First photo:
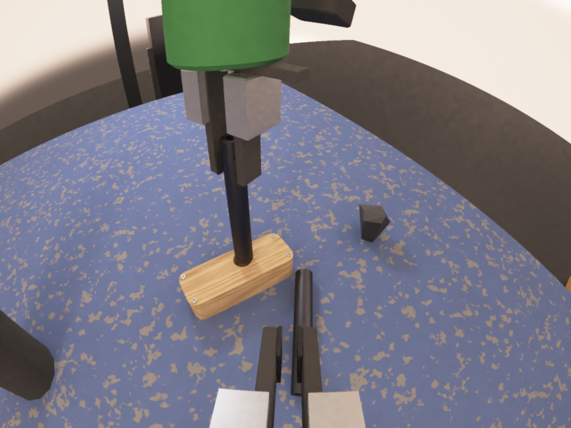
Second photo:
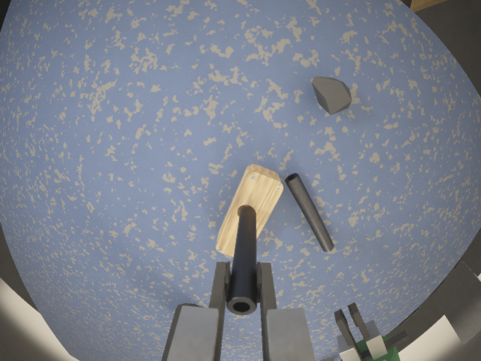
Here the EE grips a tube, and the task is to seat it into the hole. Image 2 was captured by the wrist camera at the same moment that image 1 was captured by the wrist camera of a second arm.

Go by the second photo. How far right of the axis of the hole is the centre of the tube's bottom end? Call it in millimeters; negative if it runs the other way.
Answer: 2
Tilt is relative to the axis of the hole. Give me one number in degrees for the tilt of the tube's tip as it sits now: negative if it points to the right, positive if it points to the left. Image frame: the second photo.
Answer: -2°
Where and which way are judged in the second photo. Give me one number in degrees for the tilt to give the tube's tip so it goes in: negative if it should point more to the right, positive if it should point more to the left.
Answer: +2°
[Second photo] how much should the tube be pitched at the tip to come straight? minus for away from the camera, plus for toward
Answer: +4°
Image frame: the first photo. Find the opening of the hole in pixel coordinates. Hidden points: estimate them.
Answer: (242, 258)
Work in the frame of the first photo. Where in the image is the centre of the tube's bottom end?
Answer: (244, 257)
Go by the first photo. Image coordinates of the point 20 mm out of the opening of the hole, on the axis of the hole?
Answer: (240, 245)
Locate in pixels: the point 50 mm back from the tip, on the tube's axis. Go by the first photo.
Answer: (239, 214)
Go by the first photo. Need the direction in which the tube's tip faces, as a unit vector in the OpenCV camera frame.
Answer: [-0.02, 0.77, 0.63]
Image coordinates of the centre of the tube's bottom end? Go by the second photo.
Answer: (248, 214)
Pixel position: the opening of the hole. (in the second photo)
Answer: (245, 212)
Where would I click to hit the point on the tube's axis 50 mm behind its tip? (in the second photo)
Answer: (246, 241)
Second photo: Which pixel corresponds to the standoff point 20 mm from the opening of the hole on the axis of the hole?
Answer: (245, 223)
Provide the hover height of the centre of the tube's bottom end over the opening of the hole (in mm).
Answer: 4 mm
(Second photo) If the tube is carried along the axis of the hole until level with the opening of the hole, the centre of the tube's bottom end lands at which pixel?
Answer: (247, 212)
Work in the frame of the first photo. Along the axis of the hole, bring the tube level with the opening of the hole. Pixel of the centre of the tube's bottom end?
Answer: (244, 259)
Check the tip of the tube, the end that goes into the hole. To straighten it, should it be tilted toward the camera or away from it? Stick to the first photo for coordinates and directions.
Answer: Away from it
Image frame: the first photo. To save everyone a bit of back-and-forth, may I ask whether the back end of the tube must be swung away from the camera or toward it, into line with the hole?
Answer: Toward
